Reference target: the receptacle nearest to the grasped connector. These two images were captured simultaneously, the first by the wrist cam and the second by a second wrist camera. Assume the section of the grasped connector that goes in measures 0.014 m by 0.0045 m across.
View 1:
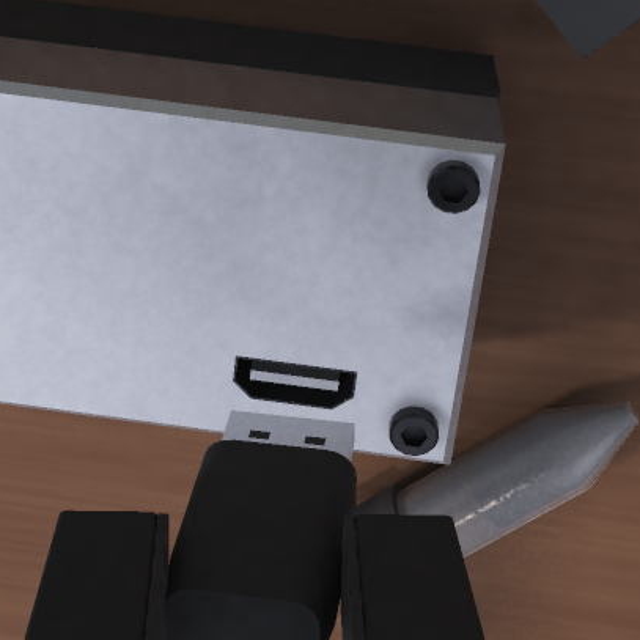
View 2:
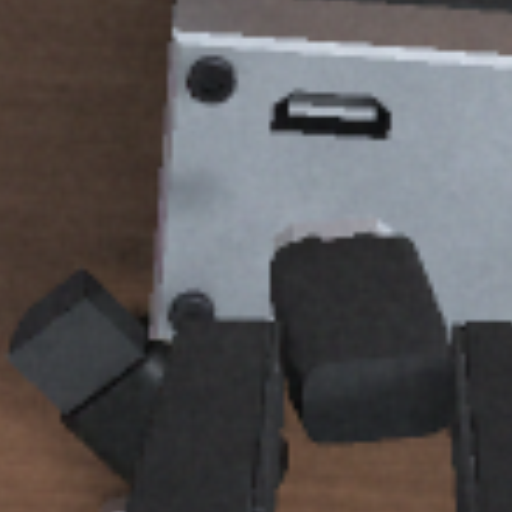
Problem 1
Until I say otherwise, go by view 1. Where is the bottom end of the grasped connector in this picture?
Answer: [292, 432]

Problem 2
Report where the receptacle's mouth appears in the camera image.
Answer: [293, 383]

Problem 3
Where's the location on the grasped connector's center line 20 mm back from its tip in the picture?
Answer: [263, 548]

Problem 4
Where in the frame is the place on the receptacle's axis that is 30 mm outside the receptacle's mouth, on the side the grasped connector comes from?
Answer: [279, 533]

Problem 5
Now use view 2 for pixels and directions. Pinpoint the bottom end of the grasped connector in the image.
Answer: [332, 236]

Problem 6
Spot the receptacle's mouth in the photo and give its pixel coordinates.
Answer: [331, 114]

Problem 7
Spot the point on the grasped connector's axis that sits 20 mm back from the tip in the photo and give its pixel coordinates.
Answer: [359, 330]

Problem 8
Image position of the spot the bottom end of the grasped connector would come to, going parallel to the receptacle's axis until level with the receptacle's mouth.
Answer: [325, 156]

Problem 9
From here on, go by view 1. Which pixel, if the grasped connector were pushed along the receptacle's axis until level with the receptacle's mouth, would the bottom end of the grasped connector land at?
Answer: [300, 342]

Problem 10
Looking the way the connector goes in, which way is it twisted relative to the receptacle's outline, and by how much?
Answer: Counterclockwise, 6°

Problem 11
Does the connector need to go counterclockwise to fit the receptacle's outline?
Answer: No

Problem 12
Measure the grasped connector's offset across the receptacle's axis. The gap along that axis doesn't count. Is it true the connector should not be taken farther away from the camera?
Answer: No

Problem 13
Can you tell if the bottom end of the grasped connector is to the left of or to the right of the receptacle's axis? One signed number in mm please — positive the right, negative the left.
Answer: 0

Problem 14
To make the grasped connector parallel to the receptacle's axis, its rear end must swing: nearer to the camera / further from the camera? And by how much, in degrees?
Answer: 2° nearer

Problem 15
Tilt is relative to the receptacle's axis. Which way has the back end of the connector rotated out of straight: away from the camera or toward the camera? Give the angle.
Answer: Away from the camera, 2°
